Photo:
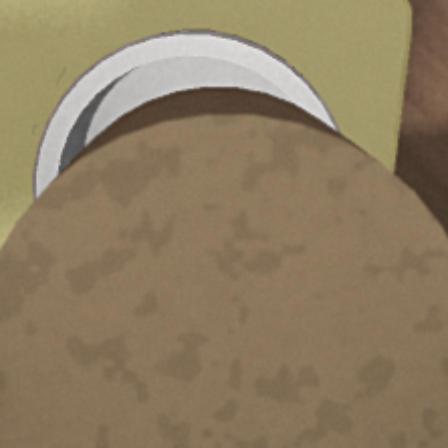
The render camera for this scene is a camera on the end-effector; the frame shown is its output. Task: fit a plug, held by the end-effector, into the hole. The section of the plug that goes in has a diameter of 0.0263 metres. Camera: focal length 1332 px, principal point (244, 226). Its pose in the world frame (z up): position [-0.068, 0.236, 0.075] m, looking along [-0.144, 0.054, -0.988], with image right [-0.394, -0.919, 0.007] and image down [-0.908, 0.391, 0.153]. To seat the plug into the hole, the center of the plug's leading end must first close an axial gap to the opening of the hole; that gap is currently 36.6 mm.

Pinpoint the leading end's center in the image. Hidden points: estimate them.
(218, 254)
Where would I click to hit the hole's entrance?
(191, 192)
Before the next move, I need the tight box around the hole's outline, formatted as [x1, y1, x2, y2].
[56, 55, 327, 324]
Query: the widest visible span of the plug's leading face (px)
338
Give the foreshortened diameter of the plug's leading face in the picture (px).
325
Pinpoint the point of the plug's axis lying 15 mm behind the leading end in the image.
(223, 316)
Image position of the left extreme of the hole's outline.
(56, 192)
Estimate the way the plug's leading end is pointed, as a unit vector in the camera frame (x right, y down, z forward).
[-0.04, -0.23, 0.97]
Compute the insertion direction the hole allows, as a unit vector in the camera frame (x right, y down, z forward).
[-0.01, -0.15, 0.99]
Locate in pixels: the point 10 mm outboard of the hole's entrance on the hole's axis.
(188, 206)
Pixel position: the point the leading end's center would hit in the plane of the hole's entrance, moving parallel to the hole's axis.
(222, 190)
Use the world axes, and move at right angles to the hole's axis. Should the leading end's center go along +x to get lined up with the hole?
yes
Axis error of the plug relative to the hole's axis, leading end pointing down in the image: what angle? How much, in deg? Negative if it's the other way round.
-5
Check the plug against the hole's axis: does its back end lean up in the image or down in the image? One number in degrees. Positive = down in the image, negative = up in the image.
5
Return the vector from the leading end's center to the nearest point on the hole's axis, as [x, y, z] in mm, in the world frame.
[1.1, 2.9, 0.0]
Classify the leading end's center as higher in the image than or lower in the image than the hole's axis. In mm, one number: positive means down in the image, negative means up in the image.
-0.1
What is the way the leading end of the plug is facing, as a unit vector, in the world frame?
[0.09, 0.00, -1.00]
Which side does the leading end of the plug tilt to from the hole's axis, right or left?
left
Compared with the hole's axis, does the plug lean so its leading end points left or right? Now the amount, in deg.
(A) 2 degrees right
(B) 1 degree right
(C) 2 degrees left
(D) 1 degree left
C
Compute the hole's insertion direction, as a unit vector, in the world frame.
[0.00, 0.00, -1.00]
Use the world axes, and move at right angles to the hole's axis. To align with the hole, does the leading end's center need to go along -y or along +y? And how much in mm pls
2.9 mm +y
